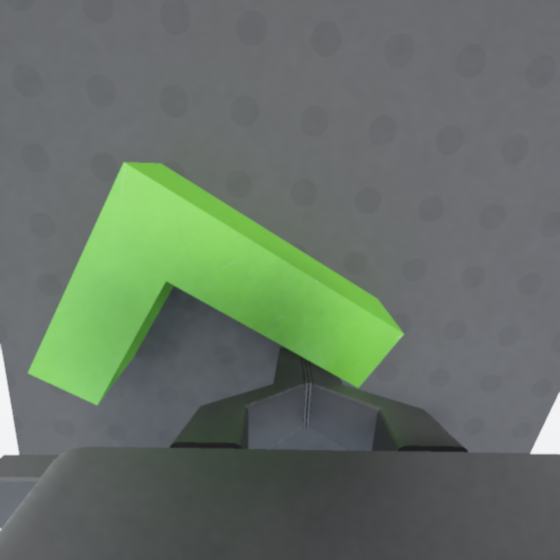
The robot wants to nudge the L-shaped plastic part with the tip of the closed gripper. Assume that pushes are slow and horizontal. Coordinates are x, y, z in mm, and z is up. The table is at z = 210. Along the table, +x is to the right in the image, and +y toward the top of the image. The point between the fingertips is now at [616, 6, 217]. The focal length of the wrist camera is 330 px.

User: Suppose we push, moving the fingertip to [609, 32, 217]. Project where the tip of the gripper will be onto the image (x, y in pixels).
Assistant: [280, 294]

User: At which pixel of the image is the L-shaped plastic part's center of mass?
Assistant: [205, 286]

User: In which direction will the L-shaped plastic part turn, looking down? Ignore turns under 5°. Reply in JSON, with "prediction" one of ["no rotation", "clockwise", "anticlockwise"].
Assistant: {"prediction": "anticlockwise"}
